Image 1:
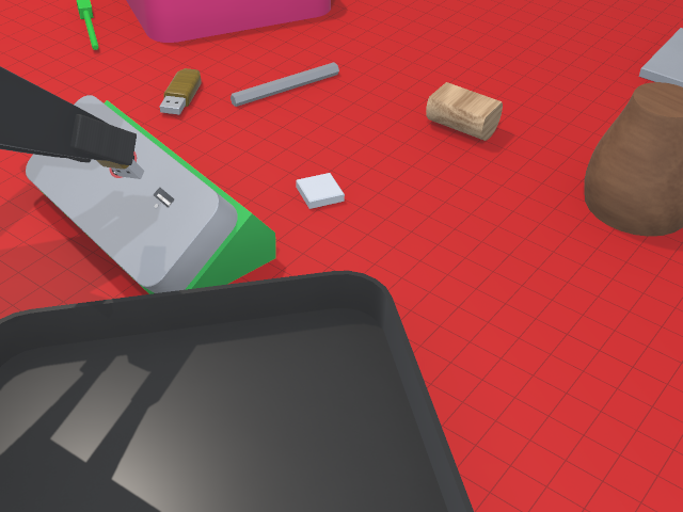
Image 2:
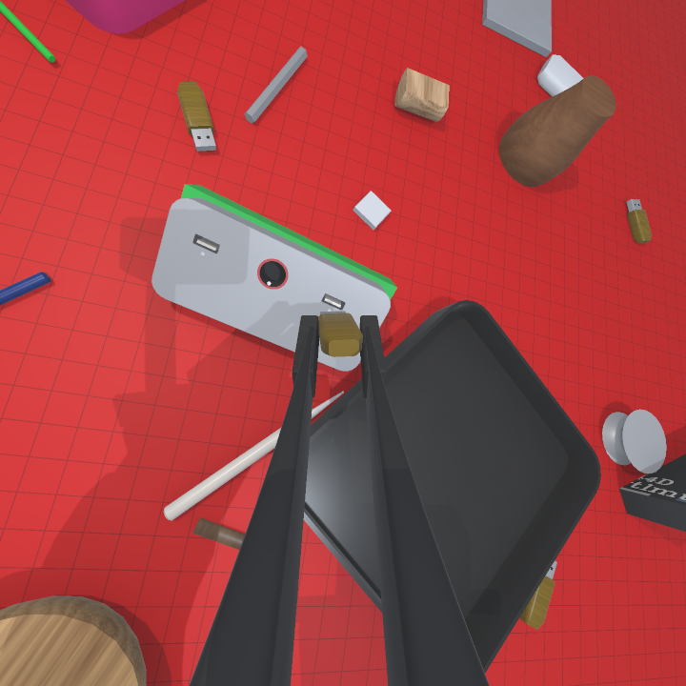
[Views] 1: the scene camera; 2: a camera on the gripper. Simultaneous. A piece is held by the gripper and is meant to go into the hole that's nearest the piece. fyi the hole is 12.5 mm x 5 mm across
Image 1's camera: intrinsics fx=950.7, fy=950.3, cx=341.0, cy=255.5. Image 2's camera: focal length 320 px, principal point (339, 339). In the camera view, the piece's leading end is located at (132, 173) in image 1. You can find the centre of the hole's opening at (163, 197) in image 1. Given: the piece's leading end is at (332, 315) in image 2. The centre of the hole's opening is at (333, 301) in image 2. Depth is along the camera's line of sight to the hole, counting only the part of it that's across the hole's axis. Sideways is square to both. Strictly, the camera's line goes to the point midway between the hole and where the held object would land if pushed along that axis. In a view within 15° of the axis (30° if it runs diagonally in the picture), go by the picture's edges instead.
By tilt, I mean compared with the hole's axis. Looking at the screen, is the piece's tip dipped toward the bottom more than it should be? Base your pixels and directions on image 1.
Yes
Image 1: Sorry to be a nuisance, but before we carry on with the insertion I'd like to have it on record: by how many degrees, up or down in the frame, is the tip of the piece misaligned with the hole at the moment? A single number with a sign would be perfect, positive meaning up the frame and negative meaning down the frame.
-6°
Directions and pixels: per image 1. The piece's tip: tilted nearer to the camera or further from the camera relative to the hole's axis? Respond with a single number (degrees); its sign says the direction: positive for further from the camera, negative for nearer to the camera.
2
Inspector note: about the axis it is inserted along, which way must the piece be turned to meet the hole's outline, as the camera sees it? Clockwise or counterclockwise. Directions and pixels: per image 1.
clockwise
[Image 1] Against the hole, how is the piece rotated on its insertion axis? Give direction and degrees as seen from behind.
Anticlockwise 26°
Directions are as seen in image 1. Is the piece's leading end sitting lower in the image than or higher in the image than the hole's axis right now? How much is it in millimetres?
0.0 mm
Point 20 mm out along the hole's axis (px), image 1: (138, 178)
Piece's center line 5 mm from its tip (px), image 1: (126, 167)
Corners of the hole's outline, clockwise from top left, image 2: (325, 293), (345, 302), (341, 310), (321, 301)
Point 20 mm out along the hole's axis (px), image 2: (334, 314)
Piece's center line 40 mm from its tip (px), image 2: (342, 344)
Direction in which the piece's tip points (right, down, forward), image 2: [-0.11, -0.33, 0.94]
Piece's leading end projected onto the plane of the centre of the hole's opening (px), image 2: (332, 301)
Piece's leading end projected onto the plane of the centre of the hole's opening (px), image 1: (162, 196)
